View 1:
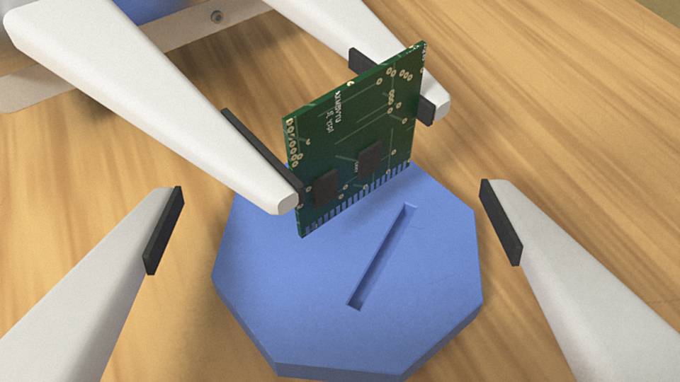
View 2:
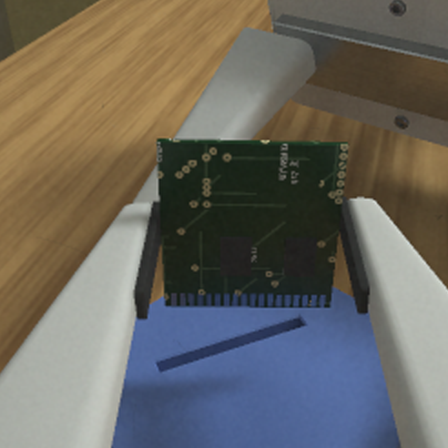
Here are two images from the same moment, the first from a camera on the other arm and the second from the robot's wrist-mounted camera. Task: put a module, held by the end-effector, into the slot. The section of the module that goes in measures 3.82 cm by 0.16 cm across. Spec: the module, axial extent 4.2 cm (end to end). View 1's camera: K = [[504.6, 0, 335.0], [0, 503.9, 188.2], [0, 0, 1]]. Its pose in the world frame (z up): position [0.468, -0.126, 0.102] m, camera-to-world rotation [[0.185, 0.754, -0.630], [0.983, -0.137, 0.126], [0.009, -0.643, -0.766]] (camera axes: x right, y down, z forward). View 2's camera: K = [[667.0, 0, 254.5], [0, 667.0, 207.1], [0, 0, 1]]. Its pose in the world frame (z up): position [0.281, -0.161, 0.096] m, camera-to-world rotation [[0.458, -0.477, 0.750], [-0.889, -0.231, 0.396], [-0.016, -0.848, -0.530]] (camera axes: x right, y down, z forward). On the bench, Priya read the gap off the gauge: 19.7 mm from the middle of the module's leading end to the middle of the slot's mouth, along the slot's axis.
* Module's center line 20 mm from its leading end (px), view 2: (249, 233)

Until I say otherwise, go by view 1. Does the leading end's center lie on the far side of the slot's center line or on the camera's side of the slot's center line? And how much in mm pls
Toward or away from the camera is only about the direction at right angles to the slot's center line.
3.0 mm to the far side
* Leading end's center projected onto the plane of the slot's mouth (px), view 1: (353, 239)
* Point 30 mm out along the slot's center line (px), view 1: (394, 186)
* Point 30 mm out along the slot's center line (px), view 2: (228, 247)
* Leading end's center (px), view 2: (247, 305)
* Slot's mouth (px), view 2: (232, 342)
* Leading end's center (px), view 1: (356, 199)
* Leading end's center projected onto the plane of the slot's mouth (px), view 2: (249, 366)
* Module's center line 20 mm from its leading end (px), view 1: (357, 149)

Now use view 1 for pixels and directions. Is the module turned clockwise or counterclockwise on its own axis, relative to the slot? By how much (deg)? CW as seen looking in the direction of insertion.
23° clockwise
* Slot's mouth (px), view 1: (384, 251)
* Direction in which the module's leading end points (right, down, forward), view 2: [-0.03, 0.85, 0.52]

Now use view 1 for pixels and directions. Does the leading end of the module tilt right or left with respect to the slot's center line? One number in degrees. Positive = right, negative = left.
+1

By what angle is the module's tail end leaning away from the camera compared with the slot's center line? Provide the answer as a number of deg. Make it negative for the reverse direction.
-2
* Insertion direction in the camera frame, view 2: [0.02, 0.85, 0.53]
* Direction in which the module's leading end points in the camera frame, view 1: [0.02, 0.61, 0.79]
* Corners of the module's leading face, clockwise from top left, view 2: (165, 302), (329, 304), (329, 308), (165, 307)
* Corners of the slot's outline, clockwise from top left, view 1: (405, 202), (416, 207), (359, 309), (347, 303)

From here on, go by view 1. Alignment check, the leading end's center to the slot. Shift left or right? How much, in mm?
9.4 mm right

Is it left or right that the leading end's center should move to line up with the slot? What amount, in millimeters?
9.4 mm right
